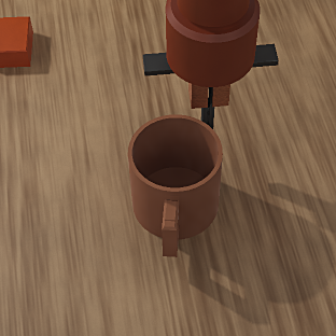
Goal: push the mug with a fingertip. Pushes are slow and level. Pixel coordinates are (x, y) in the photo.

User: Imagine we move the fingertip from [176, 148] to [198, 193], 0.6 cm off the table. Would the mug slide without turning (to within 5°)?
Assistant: No.

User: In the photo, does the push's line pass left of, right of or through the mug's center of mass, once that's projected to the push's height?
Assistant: Right of it
